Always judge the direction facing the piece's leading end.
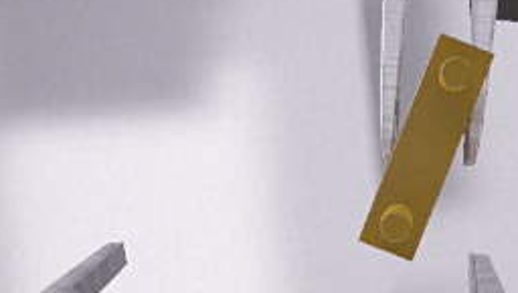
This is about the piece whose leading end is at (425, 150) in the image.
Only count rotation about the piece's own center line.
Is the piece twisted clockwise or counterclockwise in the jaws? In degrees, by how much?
Clockwise, 17.5 degrees

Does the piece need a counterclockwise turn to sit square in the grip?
Yes
